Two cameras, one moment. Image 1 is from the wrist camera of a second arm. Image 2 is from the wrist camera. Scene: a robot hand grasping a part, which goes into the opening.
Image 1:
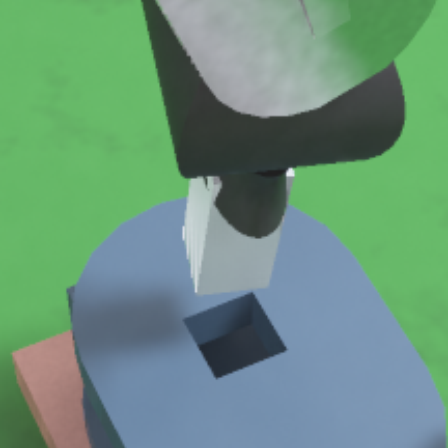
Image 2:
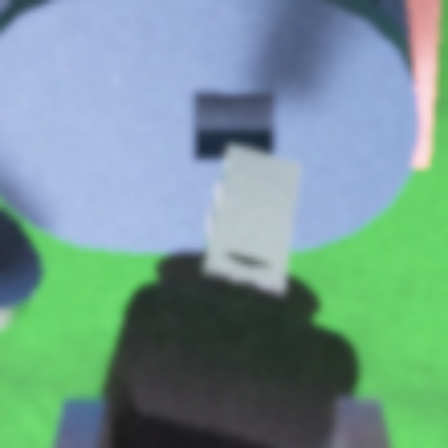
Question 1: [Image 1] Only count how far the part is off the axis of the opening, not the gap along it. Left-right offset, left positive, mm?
1 mm

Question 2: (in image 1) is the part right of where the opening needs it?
no
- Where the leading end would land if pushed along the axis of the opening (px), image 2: [257, 126]
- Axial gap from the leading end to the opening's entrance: 10 mm
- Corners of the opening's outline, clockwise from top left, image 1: [182, 319], [252, 291], [287, 350], [216, 379]

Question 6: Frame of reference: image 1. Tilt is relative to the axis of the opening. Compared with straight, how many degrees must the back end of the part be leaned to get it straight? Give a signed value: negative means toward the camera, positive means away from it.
+3°

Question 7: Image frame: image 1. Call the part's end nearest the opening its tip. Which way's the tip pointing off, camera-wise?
Away from the camera.

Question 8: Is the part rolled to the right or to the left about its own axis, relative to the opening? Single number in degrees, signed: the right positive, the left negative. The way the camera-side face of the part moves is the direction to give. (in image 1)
-14
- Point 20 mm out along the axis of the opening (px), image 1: [237, 222]

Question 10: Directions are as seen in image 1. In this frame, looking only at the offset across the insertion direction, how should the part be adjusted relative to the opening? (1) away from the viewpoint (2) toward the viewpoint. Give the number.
2

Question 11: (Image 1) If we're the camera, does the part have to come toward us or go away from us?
toward us
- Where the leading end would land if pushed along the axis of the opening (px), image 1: [224, 317]
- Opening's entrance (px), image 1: [234, 334]
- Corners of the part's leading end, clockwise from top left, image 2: [229, 142], [302, 162], [282, 217], [211, 198]
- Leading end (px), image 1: [224, 262]
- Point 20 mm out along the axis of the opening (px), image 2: [229, 235]
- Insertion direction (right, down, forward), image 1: [0.03, 0.54, 0.84]
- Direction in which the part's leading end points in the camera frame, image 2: [0.12, -0.68, 0.73]
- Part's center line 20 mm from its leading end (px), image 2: [234, 308]
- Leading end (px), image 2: [256, 180]
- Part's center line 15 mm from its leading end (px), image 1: [240, 178]

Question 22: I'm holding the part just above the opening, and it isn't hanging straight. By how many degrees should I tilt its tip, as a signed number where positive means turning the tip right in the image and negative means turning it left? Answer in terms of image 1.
5°

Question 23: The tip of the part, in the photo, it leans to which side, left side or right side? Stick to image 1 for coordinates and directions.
left

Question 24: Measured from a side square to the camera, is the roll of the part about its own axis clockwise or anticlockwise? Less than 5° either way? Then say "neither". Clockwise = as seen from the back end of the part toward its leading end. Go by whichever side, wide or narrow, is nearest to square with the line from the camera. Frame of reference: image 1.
Anticlockwise
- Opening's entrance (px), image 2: [234, 127]

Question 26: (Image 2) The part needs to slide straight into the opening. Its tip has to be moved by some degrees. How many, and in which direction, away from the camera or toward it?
4 degrees, away from the camera.

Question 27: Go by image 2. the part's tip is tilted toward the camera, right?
yes

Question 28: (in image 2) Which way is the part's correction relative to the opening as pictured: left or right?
Left

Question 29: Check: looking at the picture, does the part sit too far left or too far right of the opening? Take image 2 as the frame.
Too far right

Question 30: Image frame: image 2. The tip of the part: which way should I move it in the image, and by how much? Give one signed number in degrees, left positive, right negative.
5°

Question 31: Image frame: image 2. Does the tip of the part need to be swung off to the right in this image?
No.
